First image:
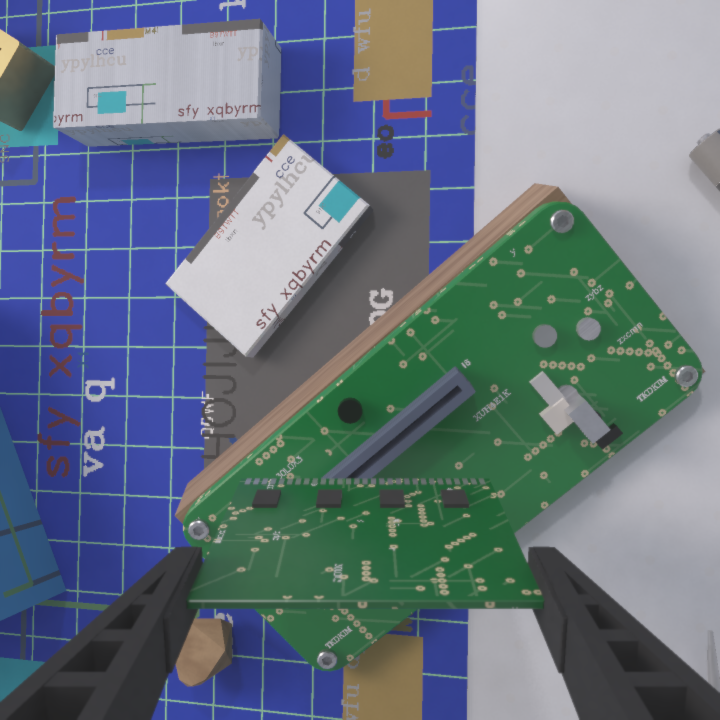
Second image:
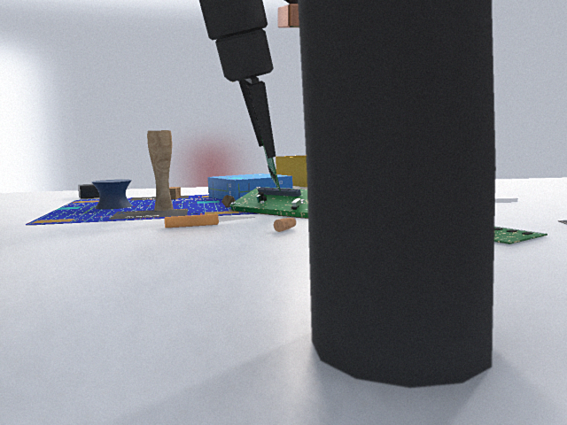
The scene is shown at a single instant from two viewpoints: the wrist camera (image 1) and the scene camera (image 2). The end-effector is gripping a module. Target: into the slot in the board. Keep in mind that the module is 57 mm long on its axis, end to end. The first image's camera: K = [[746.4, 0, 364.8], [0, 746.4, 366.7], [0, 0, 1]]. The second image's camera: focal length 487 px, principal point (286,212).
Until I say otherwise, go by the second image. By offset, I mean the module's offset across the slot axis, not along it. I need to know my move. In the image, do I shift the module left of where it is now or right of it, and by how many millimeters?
Right of it, 2 mm

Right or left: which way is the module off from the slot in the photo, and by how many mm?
Left, 2 mm

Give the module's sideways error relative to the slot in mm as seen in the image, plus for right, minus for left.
-2 mm

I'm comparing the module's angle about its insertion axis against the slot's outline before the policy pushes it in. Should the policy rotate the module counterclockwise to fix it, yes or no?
Yes.

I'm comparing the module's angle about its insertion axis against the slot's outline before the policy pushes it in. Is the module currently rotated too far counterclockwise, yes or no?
No.

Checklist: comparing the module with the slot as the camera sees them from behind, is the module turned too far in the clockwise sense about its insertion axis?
Yes
